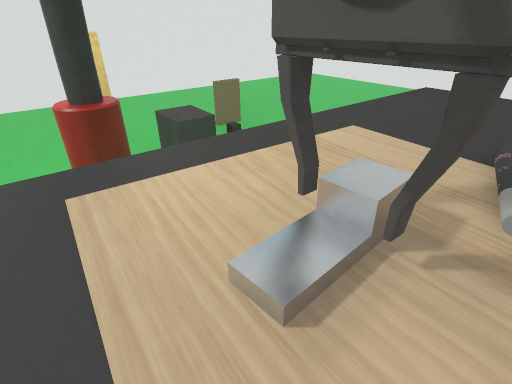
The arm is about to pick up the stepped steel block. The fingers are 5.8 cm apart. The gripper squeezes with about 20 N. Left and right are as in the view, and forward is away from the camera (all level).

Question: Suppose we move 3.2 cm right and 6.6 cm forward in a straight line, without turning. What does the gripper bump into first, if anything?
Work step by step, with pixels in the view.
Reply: Path of the gripper's tip: [345, 210] to [364, 165]
Height above the table: 2.0 cm to 2.0 cm
After 2.5 cm, a finger hits the stepped steel block at [393, 190].
Answer: The stepped steel block
